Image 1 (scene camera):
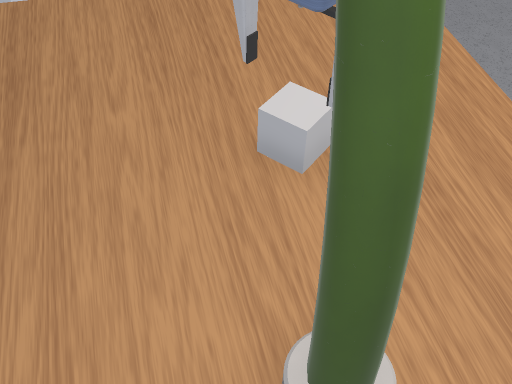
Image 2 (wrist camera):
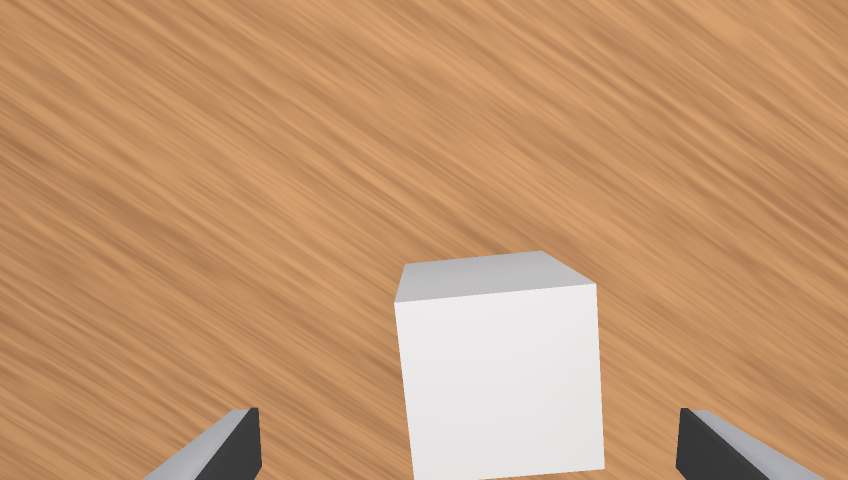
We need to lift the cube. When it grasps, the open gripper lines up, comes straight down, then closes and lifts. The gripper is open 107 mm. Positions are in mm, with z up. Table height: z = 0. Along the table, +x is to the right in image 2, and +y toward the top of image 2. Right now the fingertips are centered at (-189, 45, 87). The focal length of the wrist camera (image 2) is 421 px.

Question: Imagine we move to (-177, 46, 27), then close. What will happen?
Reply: It's held firmly, and lifts cleanly.

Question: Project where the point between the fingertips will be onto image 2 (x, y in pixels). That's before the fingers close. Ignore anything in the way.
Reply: (483, 344)

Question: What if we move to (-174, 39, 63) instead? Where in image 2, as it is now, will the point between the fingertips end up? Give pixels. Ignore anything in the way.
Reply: (507, 407)

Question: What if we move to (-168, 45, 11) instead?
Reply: (500, 331)

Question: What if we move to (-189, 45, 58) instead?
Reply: (459, 382)
